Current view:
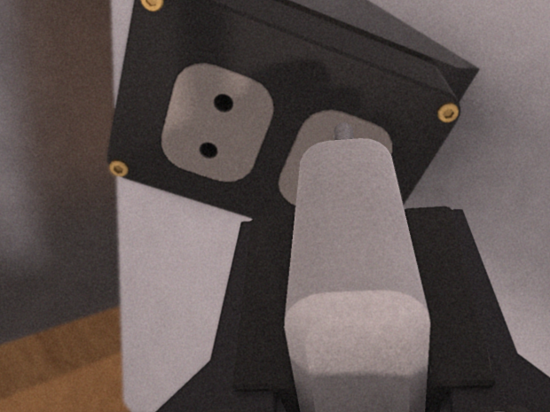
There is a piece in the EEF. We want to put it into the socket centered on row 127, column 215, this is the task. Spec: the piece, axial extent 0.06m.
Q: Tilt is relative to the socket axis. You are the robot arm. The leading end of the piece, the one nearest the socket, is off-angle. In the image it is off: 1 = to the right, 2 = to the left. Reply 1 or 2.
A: 1

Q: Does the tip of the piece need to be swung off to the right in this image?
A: No.

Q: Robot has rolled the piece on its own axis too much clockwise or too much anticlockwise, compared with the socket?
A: anticlockwise

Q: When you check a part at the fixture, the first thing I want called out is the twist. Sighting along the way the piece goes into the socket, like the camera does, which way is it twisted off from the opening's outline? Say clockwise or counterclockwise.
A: counterclockwise

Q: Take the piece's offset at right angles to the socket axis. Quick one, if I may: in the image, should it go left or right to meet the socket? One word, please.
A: left

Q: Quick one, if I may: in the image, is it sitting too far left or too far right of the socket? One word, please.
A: right

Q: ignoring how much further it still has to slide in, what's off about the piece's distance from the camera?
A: it's too close
